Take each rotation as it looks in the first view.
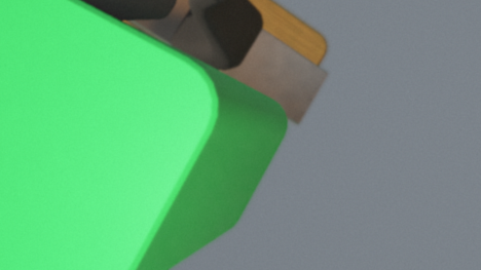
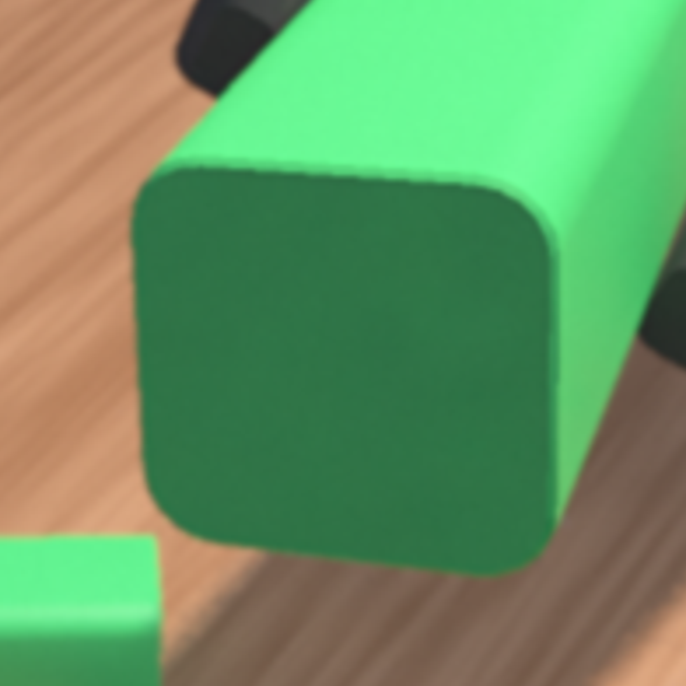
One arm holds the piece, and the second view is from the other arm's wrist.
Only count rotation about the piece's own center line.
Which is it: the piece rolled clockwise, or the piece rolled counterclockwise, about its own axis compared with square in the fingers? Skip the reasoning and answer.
Clockwise
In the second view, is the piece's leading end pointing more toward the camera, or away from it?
Toward
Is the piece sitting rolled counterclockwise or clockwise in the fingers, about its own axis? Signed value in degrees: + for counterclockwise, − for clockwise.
-28
